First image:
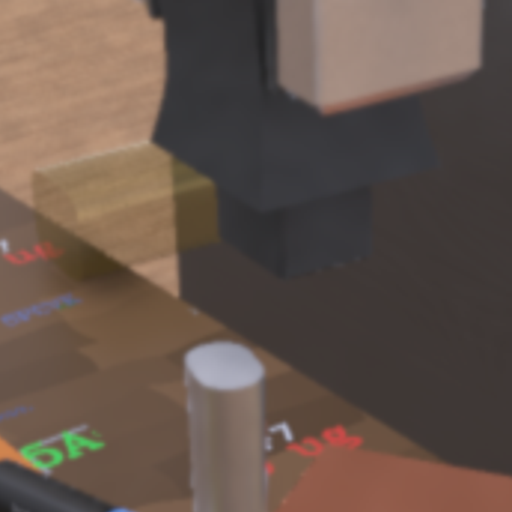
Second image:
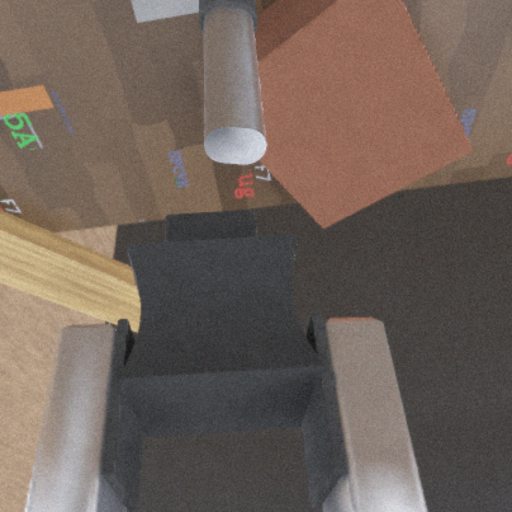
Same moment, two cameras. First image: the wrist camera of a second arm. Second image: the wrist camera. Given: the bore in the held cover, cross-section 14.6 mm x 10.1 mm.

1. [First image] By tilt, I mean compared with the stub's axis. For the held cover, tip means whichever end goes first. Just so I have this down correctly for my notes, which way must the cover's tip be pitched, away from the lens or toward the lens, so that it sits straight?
Away

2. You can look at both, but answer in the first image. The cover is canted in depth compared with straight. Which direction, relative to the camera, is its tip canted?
Toward the camera

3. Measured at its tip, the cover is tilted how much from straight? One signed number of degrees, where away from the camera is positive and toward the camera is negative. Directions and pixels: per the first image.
-2°

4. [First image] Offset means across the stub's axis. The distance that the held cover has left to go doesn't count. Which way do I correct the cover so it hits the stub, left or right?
left

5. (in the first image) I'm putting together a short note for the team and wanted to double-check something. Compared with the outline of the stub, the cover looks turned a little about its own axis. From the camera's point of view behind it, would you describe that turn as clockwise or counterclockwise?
Counterclockwise

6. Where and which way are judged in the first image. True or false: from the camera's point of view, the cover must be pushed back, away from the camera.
True

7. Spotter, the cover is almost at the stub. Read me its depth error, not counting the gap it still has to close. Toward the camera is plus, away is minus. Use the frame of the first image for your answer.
+1.4 mm

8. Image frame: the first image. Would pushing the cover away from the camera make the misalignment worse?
No
